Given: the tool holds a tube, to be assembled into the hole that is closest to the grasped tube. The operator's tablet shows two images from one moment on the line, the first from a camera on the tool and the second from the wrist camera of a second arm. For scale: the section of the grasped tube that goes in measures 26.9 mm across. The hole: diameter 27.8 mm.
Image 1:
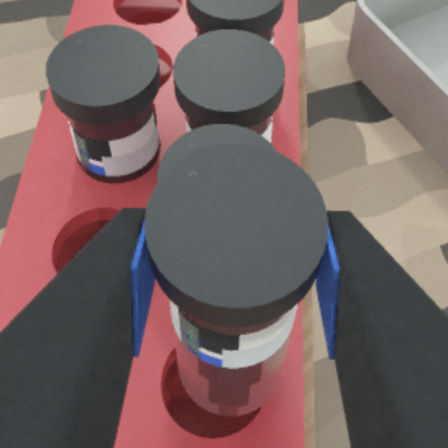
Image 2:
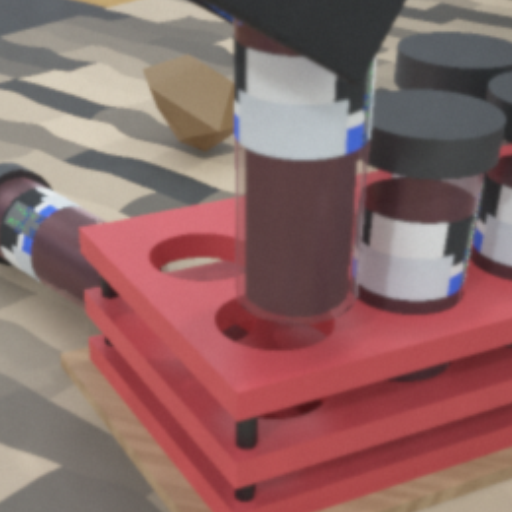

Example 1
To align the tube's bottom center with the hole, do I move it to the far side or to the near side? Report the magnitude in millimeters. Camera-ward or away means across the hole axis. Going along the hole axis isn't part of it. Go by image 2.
far side, 2.2 mm
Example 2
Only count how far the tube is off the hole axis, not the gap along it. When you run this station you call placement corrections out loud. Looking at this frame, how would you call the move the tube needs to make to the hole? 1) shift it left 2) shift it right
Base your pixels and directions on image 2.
1
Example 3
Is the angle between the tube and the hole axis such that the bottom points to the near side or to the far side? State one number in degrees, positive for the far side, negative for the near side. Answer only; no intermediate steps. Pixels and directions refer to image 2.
2
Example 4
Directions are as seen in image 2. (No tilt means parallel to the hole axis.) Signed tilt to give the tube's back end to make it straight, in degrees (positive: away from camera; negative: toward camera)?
+2°
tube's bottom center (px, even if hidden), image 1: (230, 360)
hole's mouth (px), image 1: (214, 380)
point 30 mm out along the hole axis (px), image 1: (212, 334)
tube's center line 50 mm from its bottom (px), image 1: (234, 277)
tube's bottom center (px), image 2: (296, 296)
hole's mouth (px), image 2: (274, 319)
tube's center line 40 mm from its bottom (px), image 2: (302, 114)
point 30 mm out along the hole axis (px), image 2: (281, 192)
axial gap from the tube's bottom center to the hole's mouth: 7.2 mm
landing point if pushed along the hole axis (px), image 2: (294, 325)
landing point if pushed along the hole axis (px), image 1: (230, 371)
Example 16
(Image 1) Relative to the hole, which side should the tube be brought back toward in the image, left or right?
Left
